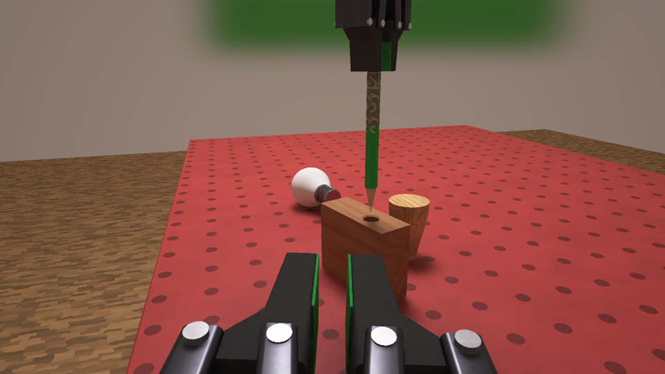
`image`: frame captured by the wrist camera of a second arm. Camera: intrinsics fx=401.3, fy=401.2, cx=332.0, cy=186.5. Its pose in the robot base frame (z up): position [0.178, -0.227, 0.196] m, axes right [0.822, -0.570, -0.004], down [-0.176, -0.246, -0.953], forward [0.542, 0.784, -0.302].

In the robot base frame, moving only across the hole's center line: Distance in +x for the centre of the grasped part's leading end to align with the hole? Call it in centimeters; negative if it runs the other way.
0.03
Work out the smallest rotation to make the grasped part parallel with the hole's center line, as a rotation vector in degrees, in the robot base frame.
[0, 0, 0]
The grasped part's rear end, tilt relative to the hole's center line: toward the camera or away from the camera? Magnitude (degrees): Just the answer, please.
0°
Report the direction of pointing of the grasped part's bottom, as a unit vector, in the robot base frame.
[0.00, 0.00, -1.00]
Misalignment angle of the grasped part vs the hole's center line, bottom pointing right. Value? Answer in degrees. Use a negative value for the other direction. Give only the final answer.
0
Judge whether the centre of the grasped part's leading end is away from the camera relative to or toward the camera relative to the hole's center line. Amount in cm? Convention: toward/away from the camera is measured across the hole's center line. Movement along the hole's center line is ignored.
Can't tell exactly from this view: probably between 0.60 cm toward and 0.40 cm away. A closer look or another angle would help.
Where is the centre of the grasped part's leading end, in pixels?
(370, 211)
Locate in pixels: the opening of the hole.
(371, 218)
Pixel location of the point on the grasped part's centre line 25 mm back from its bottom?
(371, 183)
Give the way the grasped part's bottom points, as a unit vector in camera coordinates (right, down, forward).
[0.01, 0.95, 0.30]
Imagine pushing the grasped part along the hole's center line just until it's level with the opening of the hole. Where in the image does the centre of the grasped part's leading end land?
(370, 218)
